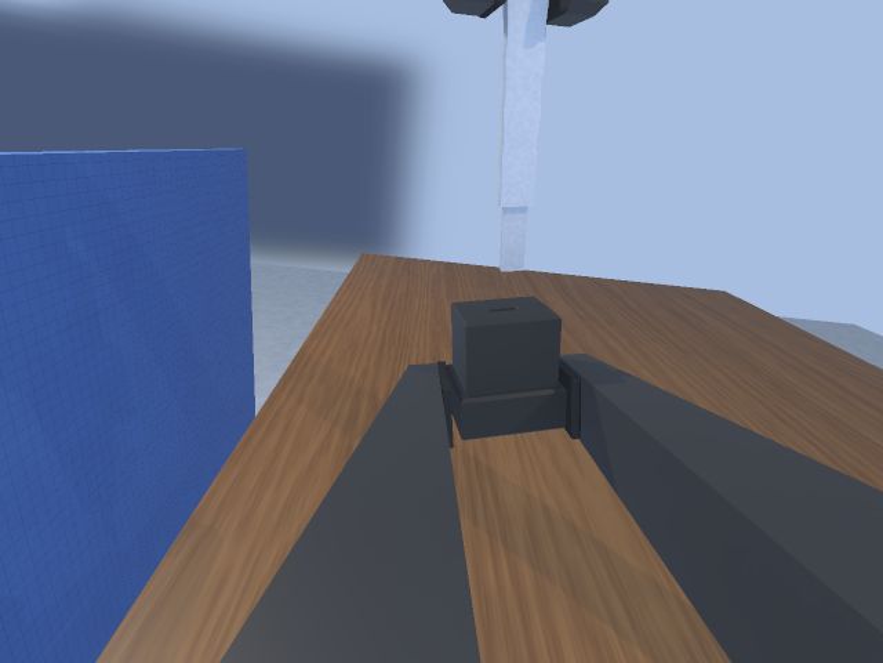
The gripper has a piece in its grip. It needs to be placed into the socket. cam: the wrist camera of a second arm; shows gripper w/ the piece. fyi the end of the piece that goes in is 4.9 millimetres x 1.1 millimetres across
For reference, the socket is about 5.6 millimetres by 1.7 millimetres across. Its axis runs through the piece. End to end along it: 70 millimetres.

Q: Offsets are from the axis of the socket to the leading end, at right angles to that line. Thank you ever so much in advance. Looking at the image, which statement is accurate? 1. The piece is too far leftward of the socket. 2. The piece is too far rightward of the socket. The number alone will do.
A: 2
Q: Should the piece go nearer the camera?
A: Yes
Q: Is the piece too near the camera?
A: No
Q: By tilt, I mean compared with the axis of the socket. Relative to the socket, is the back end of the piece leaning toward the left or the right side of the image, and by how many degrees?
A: Toward the right side, 1.8 degrees
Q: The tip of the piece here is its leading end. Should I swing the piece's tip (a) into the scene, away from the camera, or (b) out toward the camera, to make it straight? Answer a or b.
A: b
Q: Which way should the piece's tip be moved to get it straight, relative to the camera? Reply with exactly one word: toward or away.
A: toward
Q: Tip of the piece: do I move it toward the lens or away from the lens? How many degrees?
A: Toward the lens, 5.8°
